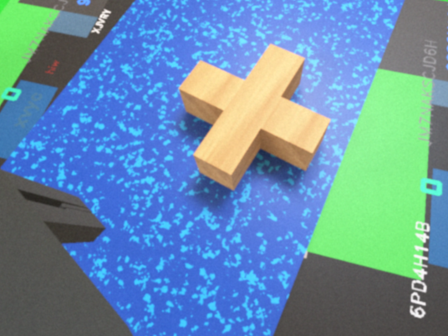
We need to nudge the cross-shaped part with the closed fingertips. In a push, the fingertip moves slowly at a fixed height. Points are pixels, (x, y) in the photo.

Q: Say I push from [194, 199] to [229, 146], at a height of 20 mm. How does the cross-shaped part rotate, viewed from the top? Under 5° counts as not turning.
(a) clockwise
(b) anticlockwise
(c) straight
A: c
